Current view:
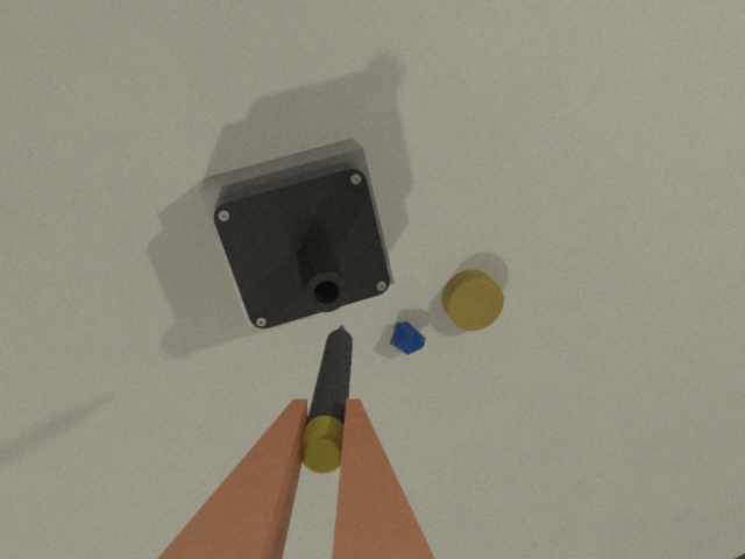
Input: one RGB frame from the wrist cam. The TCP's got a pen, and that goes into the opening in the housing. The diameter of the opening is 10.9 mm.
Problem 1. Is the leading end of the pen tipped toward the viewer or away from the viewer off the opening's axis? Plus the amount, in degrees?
away, 15.2 deg
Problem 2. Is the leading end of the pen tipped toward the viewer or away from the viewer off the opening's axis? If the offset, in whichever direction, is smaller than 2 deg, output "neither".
away
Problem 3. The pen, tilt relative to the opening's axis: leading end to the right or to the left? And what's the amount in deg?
right, 7.0 deg
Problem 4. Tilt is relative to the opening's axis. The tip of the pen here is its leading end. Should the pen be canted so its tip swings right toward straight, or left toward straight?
Left
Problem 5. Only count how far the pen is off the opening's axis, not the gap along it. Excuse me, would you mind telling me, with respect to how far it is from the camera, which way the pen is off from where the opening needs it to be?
Too near the camera
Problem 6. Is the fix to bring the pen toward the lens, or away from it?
Away from the lens, 3.7 mm.
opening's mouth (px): [326, 293]
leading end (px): [342, 325]
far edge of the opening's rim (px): [330, 303]
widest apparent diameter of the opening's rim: 25 px
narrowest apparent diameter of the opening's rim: 22 px
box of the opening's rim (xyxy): [314, 281, 339, 304]
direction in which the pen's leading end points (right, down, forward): [-0.01, -0.18, 0.98]
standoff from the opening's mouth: 39.5 mm
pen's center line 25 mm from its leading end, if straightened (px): [353, 360]
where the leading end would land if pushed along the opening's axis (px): [328, 284]
